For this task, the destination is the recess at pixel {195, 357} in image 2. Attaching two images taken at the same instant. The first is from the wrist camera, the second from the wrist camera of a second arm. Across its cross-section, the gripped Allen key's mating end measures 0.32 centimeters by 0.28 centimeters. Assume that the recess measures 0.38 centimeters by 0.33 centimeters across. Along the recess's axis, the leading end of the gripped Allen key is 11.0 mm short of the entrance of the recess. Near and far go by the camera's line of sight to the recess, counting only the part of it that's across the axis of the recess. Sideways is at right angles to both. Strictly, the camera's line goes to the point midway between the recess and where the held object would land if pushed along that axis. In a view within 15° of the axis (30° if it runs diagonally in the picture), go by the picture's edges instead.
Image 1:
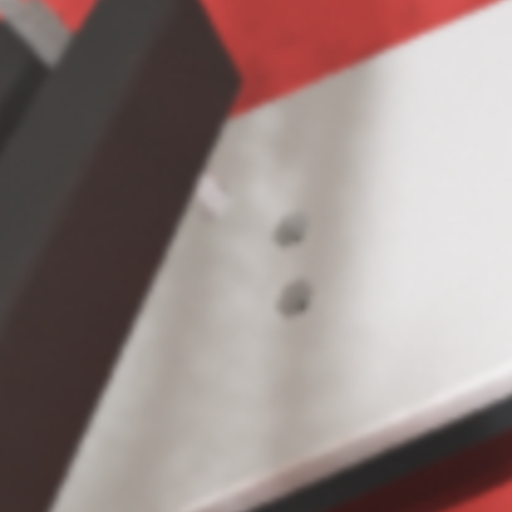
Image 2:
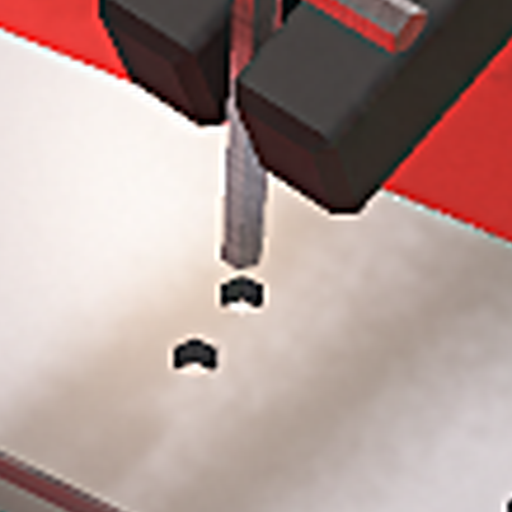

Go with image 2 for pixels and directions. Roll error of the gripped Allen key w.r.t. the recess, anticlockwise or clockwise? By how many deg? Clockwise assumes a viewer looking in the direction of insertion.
Unclear from this view: probably between 41° clockwise and 8° clockwise. I'd look again from closer, or from another side.
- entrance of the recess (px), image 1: (290, 229)

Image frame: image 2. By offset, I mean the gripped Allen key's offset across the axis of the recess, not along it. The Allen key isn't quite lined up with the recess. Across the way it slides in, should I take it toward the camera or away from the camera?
toward
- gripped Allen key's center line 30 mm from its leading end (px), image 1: (30, 13)
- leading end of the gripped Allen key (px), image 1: (215, 206)
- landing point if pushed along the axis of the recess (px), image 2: (237, 340)
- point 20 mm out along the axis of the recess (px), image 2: (201, 199)
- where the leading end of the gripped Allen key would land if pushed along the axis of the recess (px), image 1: (273, 266)
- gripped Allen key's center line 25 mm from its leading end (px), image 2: (255, 31)
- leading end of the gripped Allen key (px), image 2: (242, 255)

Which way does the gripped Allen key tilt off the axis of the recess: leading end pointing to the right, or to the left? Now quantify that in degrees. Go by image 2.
0°
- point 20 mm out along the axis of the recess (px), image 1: (184, 114)
